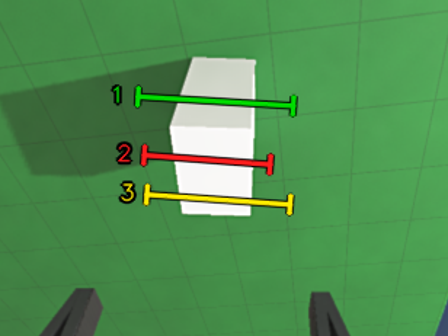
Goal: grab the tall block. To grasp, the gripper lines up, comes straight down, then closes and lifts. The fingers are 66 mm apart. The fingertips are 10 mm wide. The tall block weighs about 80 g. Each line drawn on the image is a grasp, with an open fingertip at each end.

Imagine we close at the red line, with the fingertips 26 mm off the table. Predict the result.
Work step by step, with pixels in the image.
Open fingertips: (144, 155) and (270, 164)
Way in: clear.
The fingers overlap it by 43 mm from their tips.
Width at the pads: 30 mm
Once gripped, the pads press on it head-on.
Weight: about 80 g
Center of mass: (220, 133), 20 mm horizontally from the middle of where it's gripped
The pads can hold that.
Answer: It's held firmly, and lifts cleanly.
